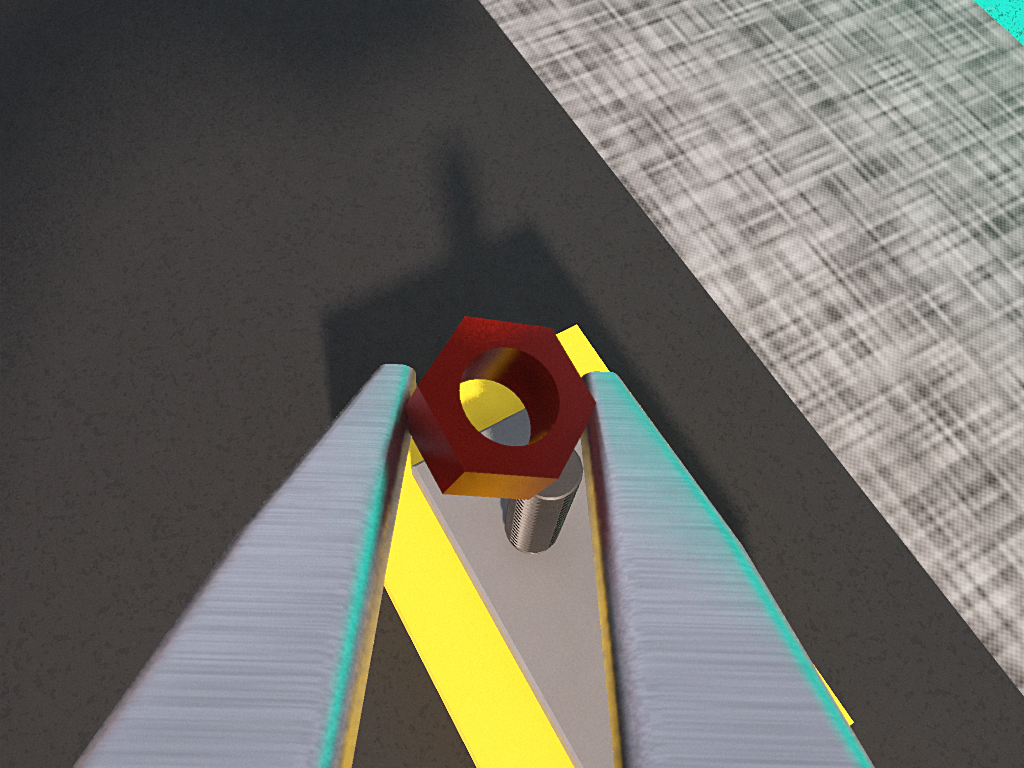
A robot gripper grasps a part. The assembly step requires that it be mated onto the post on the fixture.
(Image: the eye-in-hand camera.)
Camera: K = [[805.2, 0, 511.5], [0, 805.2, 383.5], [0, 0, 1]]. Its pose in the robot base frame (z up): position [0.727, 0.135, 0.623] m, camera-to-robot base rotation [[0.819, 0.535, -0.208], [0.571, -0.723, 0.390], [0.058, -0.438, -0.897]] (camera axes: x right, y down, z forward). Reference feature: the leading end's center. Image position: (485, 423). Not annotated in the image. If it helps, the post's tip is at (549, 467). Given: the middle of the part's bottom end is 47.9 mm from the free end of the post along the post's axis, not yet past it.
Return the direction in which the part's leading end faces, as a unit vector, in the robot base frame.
[-0.25, -0.11, -0.96]
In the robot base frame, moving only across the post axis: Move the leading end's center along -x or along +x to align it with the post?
+x
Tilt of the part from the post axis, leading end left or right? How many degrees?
left, 16 deg
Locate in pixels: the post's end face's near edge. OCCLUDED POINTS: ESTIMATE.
(544, 497)
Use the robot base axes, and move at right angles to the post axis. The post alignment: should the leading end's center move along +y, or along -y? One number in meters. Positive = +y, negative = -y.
0.0173
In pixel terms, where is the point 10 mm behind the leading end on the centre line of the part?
(503, 403)
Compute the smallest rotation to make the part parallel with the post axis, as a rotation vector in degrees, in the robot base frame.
[6, -14, 0]
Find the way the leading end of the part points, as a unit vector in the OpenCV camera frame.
[-0.32, 0.37, 0.87]
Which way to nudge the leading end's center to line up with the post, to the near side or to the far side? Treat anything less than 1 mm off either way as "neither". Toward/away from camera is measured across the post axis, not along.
far side
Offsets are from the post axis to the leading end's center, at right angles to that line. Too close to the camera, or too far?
Too close.
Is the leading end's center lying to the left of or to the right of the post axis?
left
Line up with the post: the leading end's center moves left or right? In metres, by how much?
right, 0.0139 m
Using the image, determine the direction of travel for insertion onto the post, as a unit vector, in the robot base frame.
[0.00, 0.00, -1.00]
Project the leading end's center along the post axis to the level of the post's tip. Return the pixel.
(479, 508)
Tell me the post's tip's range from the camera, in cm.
18.7 cm
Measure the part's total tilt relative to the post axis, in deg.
16 deg
